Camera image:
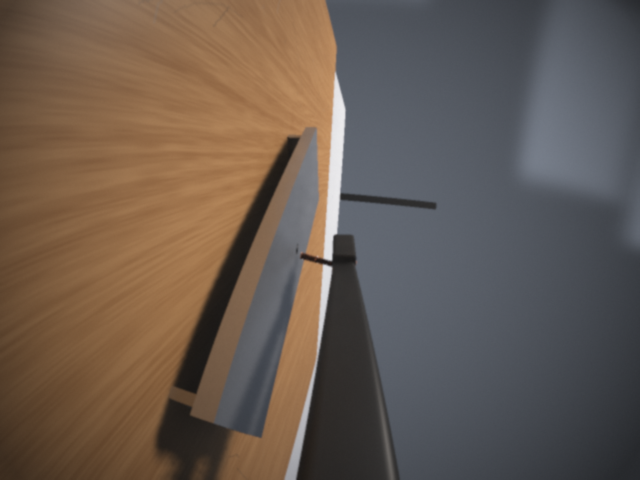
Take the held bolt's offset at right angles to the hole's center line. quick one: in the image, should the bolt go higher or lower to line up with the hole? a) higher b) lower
a
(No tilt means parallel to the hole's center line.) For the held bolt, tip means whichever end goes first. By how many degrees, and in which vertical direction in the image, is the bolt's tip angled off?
9° up
